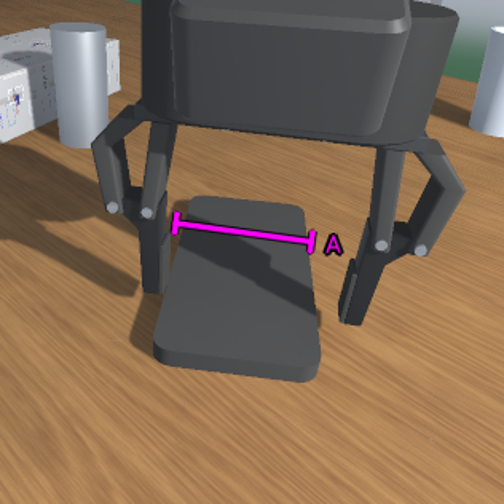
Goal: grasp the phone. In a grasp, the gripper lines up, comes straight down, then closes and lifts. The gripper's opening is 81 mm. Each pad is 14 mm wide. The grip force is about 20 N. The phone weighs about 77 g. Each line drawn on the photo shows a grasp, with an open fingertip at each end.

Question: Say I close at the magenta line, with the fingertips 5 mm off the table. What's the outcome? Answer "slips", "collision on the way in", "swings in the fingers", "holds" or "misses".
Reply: holds
